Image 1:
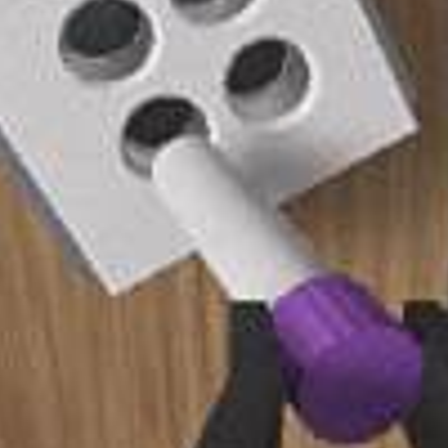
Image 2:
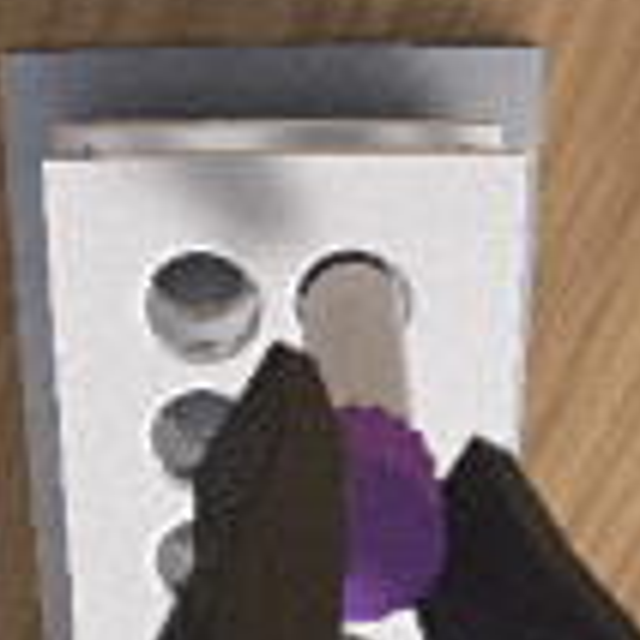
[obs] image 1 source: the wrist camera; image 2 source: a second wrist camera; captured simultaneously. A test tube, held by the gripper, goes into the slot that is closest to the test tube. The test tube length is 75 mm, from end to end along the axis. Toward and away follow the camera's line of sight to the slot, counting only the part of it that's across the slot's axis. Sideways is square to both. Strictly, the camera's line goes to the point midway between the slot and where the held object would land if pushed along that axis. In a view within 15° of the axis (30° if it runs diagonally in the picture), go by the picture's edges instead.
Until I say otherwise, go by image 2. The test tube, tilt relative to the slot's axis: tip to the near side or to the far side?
Far side

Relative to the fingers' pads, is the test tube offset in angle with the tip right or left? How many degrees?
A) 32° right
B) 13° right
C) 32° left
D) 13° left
B

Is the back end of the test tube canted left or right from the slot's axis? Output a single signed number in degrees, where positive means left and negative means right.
4

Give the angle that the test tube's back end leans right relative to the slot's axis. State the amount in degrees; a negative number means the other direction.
-4
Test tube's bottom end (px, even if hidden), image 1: [187, 169]
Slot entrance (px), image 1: [169, 140]
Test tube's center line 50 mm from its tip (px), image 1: [288, 293]
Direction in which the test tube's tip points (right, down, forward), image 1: [-0.25, -0.52, 0.82]
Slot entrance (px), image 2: [350, 304]
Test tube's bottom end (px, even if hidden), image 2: [354, 308]
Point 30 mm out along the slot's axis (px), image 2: [373, 385]
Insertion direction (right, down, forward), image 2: [0.06, -0.47, 0.88]
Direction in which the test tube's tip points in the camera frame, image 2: [0.16, -0.41, 0.90]
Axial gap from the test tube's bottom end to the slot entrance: 0.97 cm
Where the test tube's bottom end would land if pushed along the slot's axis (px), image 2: [347, 285]
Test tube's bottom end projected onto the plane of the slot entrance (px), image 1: [178, 151]
